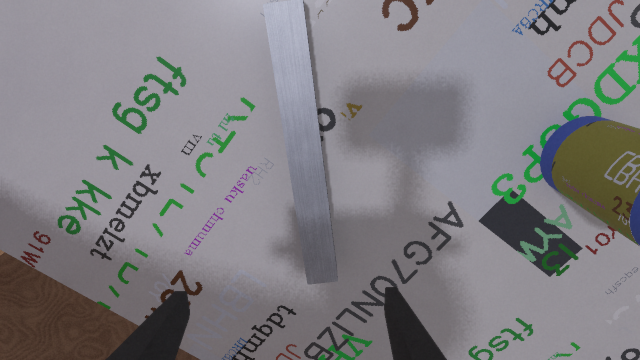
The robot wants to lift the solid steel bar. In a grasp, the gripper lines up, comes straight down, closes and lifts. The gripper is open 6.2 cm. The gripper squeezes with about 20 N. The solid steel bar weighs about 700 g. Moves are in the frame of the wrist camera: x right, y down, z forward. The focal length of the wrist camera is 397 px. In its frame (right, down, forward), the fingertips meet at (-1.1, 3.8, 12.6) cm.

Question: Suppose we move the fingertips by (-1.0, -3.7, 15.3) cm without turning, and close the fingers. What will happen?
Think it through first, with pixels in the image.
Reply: Open fingertips: (247, 181) and (335, 180)
Their height above the table: 0.6 cm
Way in: clear.
The fingers overlap it by 1.4 cm from their tips.
Width at the pads: 2.2 cm
Once gripped, the pads press on it head-on.
Weight: about 700 g
Center of mass: (305, 155), 2.0 cm horizontally from the middle of where it's gripped
The pads can hold that.
Answer: It's held firmly, and lifts cleanly.

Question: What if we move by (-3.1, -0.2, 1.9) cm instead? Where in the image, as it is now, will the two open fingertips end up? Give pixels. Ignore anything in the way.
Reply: (119, 281) and (290, 278)

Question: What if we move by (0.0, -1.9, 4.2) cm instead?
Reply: (222, 227) and (369, 224)

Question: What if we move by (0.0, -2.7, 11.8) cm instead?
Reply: (252, 198) and (353, 196)

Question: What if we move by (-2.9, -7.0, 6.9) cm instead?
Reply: (176, 116) and (302, 114)

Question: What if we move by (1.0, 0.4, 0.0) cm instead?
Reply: (219, 315) and (415, 311)

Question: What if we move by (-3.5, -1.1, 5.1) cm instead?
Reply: (147, 241) and (286, 239)

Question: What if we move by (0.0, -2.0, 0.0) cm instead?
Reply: (188, 237) and (384, 234)
